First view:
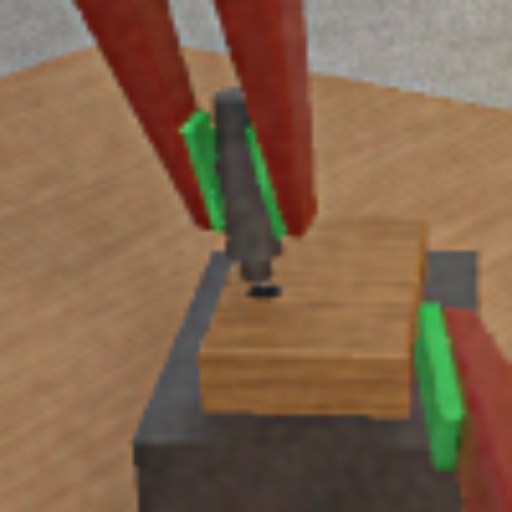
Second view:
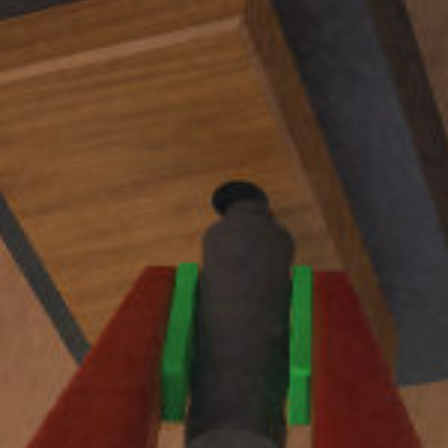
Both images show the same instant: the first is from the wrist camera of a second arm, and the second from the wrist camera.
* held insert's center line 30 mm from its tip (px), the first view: [242, 116]

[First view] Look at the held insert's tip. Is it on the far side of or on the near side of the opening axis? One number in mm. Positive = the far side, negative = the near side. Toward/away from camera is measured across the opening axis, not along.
0.7
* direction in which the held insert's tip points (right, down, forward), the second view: [0.02, -0.75, 0.67]
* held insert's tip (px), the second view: [250, 217]
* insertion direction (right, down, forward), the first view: [0.06, 0.88, 0.46]
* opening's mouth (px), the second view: [240, 203]

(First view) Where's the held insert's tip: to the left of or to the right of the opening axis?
left

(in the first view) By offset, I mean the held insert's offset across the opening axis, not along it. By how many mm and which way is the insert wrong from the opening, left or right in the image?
1.2 mm left
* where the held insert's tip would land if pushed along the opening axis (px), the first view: [258, 290]

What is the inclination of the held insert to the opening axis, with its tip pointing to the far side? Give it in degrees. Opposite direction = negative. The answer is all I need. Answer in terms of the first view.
-5
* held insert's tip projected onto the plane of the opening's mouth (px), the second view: [252, 203]

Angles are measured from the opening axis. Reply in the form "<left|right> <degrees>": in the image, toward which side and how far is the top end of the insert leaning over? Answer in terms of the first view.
left 2
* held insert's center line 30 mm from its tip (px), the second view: [236, 425]
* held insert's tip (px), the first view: [257, 278]
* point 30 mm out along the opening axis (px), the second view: [204, 391]
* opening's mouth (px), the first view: [265, 291]
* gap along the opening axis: 2.5 mm

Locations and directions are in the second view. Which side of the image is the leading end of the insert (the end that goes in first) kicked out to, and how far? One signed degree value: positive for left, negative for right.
4°

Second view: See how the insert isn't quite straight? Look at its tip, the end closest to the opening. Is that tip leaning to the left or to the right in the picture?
Left
